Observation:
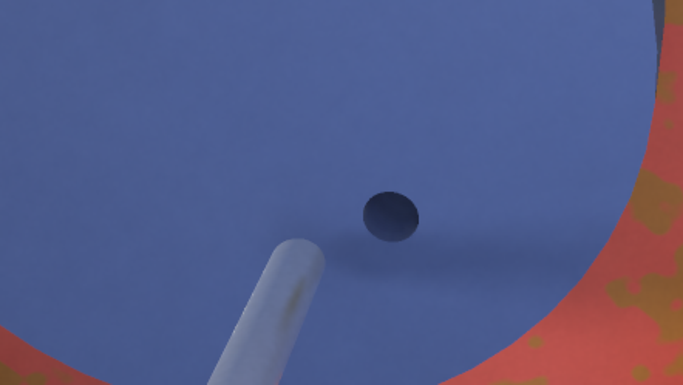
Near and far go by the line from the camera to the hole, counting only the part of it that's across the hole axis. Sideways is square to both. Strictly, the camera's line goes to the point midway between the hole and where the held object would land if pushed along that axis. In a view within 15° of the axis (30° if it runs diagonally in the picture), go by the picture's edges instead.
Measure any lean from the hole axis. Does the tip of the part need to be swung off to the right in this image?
Yes.

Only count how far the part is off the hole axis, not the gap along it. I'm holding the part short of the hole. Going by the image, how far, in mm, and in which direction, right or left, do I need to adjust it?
6 mm, right

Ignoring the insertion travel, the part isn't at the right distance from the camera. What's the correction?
Bring it closer to the camera.

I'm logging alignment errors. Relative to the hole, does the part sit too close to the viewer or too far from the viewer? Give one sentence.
It sits too far from the viewer.

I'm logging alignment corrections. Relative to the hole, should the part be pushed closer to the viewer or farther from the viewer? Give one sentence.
It should be pushed closer to the viewer.

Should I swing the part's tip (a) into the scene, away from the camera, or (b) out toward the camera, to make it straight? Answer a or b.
b

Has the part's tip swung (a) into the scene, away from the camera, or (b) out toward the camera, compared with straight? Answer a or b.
a
